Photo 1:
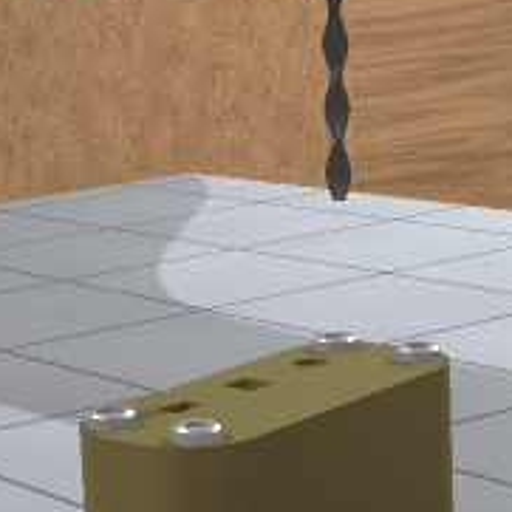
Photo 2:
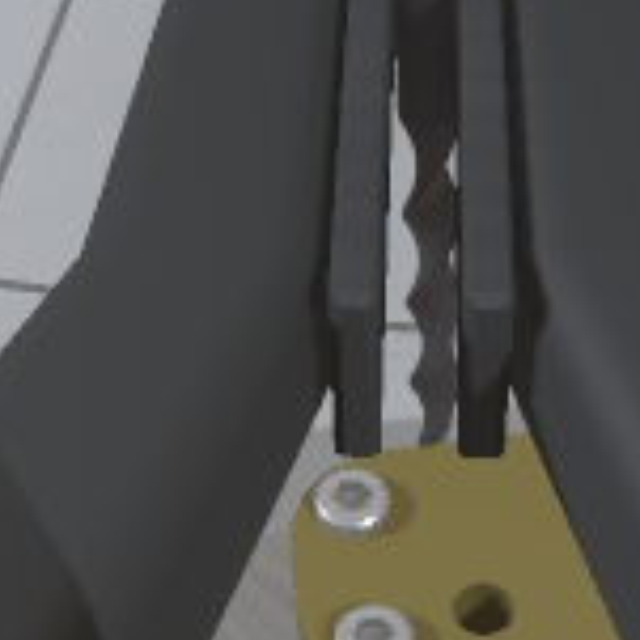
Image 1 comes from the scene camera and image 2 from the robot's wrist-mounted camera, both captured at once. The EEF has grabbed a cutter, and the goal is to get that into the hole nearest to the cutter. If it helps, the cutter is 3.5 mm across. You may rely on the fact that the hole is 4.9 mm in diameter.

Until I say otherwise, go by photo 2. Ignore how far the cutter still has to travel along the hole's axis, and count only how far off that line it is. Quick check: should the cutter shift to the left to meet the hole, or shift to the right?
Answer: It should shift to the right.

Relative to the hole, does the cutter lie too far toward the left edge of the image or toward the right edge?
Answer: It lies too far toward the left edge.

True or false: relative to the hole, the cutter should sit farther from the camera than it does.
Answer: False

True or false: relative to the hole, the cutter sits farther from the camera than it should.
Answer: True

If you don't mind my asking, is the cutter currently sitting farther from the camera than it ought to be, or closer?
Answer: farther
